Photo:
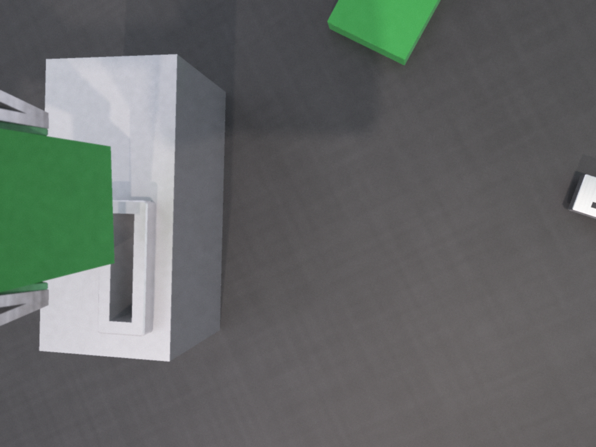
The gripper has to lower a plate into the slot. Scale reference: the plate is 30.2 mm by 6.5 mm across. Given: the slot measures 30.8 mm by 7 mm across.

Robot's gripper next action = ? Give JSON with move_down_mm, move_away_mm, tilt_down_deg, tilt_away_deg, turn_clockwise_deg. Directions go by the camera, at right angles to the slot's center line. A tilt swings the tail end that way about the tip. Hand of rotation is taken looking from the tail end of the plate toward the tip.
{"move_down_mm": 17.3, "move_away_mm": 2.1, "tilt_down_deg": -3, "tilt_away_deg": 0, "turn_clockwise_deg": 1}

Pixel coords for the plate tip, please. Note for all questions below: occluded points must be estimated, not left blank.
(101, 205)

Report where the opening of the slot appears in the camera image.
(121, 267)

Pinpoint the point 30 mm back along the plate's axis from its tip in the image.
(18, 208)

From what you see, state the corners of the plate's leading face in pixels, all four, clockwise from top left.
(88, 147), (111, 146), (114, 263), (92, 262)

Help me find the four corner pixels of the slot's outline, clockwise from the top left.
(111, 213), (134, 213), (131, 322), (109, 321)

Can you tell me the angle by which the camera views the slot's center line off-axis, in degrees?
30°

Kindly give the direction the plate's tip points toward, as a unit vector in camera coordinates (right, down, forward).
[0.19, -0.06, 0.98]

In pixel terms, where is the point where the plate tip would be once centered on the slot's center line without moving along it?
(97, 271)

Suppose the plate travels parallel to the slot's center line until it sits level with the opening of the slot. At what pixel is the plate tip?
(125, 206)
